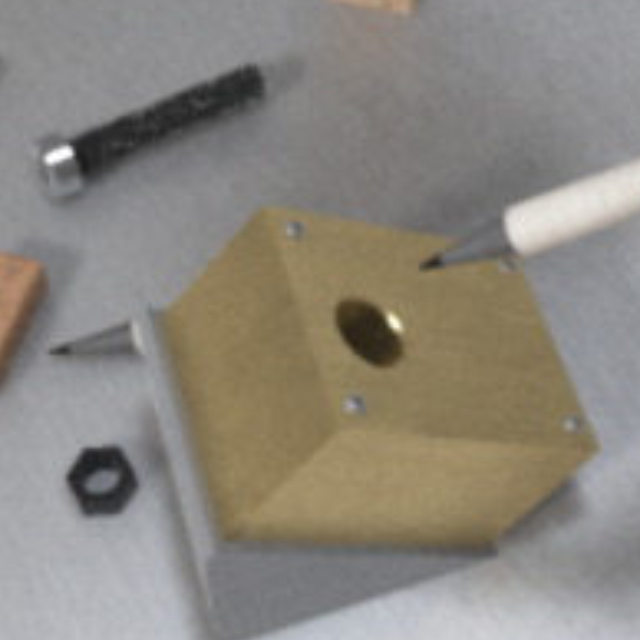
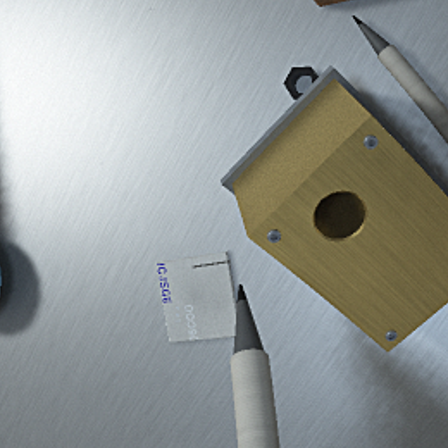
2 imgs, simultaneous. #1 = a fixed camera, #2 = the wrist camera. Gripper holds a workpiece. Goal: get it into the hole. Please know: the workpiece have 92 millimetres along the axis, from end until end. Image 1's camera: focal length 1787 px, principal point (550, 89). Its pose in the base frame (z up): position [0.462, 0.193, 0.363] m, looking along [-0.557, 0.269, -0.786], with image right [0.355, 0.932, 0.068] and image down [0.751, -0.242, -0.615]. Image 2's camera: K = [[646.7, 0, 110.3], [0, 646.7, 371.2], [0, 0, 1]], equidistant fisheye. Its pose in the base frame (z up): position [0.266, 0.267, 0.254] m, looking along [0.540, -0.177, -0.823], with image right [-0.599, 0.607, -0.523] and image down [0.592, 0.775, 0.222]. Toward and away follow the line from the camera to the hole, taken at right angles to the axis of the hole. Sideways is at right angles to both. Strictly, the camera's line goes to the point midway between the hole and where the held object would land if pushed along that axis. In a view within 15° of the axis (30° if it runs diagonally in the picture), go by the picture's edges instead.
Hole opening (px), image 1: (370, 331)
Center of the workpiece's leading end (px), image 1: (420, 267)
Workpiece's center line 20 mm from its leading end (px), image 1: (524, 229)
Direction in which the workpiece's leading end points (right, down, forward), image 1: [-0.85, 0.34, 0.40]
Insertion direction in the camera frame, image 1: [-0.63, 0.63, 0.45]
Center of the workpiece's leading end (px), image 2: (240, 285)
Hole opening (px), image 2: (340, 216)
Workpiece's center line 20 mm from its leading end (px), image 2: (249, 362)
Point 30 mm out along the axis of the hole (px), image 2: (370, 271)
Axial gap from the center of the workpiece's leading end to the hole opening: 4.20 cm
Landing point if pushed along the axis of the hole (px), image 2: (220, 204)
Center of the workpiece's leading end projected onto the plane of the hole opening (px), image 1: (275, 411)

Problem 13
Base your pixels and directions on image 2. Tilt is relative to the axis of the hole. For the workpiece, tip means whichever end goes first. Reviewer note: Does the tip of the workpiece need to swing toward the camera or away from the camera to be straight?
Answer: The tip needs to swing 19.8° away from the camera.

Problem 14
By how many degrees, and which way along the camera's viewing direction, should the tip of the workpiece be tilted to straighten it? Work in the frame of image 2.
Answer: 19.8° away from the camera

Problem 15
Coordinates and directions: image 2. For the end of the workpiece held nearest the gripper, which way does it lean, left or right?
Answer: left

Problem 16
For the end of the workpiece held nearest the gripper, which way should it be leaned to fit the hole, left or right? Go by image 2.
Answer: right

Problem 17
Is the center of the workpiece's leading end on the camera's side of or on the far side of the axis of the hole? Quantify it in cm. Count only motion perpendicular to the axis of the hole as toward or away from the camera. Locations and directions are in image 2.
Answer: 1.83 cm to the camera's side

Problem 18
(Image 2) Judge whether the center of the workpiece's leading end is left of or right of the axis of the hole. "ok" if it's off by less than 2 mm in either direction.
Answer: Left

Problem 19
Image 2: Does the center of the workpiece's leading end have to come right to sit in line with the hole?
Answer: Yes

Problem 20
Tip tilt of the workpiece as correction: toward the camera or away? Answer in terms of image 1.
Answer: As correction, the tip should be tilted 1.9° away from the camera.

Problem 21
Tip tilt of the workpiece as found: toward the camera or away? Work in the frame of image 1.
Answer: As found, the tip is tilted 1.9° toward the camera.
